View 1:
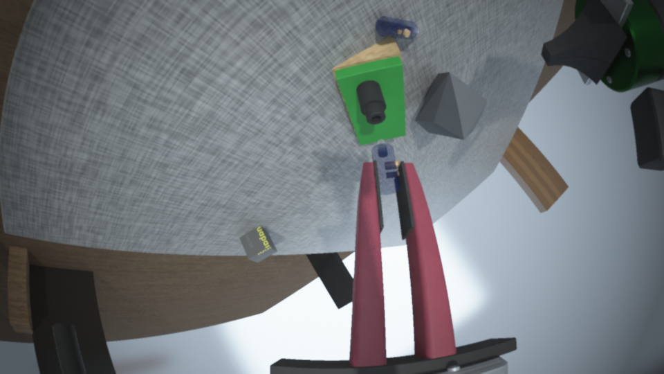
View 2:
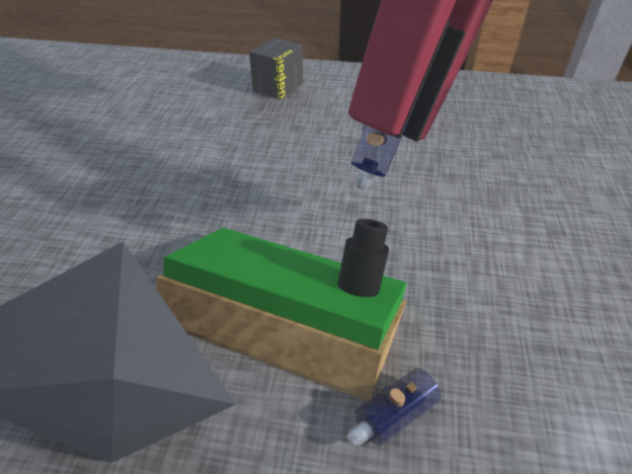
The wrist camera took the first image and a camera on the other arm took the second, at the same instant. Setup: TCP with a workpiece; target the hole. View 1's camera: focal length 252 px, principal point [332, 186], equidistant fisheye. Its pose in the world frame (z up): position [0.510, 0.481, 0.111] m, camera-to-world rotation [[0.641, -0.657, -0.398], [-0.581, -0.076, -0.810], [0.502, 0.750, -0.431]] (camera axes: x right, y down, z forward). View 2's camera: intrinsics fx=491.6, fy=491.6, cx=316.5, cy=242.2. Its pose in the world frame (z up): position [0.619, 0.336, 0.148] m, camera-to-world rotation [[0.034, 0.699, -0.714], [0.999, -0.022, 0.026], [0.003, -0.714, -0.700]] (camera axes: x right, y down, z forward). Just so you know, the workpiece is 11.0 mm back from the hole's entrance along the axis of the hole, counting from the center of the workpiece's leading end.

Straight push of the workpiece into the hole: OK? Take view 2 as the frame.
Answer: Not yet. Swing the workpiece's rear end 11° left, pivoting on its tip. Move the workpiece 6.3 mm right and 1.6 mm closer to the camera. Then guide it straight in.

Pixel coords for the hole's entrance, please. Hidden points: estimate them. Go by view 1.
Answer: [376, 119]

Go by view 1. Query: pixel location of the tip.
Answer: [381, 141]

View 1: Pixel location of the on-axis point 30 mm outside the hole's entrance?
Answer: [387, 166]

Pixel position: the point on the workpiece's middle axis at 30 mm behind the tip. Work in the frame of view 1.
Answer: [387, 186]

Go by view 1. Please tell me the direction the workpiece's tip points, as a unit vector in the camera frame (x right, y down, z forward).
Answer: [0.00, -0.86, 0.52]

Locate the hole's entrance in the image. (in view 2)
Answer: [372, 224]

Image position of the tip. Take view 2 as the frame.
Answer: [360, 188]

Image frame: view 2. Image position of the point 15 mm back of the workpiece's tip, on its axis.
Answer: [377, 145]

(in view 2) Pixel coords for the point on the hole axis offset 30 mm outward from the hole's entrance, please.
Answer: [391, 135]

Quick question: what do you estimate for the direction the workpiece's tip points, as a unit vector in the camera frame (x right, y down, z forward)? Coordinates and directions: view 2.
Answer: [-0.34, 0.88, 0.34]

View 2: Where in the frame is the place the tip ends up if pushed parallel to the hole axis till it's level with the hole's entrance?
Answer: [354, 218]

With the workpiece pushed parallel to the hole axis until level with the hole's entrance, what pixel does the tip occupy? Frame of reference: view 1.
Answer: [377, 125]
